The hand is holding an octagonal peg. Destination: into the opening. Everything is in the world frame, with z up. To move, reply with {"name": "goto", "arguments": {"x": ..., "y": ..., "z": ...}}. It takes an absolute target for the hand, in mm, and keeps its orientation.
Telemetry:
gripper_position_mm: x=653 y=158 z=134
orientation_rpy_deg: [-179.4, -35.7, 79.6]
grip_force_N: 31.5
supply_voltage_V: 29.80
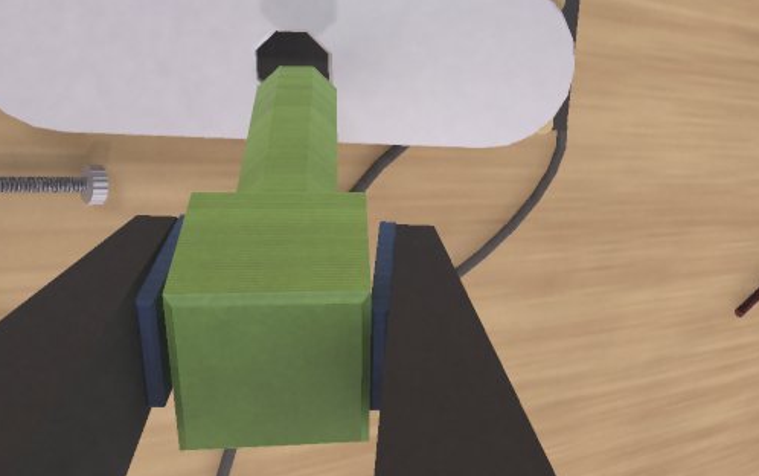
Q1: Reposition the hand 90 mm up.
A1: {"name": "goto", "arguments": {"x": 653, "y": 158, "z": 224}}
